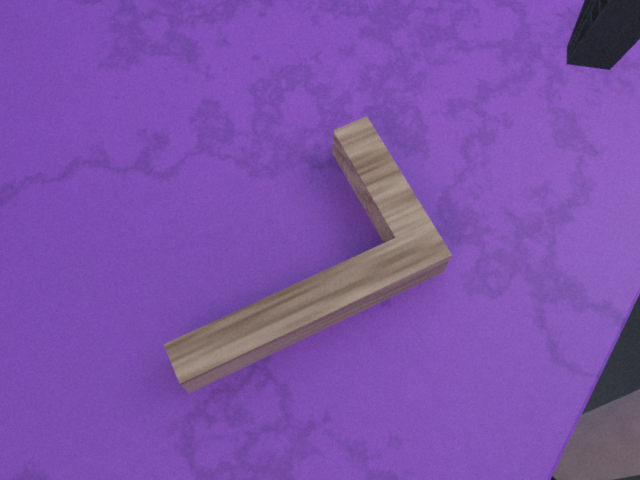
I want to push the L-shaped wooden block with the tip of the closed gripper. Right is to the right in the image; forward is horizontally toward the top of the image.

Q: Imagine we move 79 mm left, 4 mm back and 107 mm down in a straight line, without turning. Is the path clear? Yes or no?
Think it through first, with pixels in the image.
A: Path of the gripper's tip: [588, 58] to [376, 188]
Height above the table: 120 mm to 12 mm
After 118 mm, a finger hits the L-shaped wooden block at [405, 178].
Answer: No
